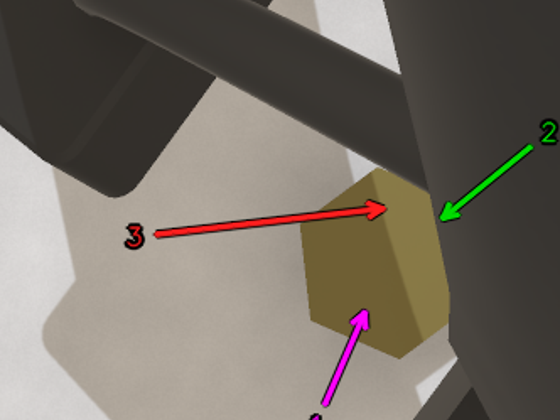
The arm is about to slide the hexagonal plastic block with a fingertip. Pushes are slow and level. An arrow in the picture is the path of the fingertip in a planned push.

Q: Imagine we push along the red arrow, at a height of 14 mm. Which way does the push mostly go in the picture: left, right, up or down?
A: right

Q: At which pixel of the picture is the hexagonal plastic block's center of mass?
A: [388, 263]

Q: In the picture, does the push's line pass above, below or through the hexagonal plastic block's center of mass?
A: Above it

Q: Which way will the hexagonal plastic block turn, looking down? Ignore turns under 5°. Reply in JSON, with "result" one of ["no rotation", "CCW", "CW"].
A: {"result": "CW"}
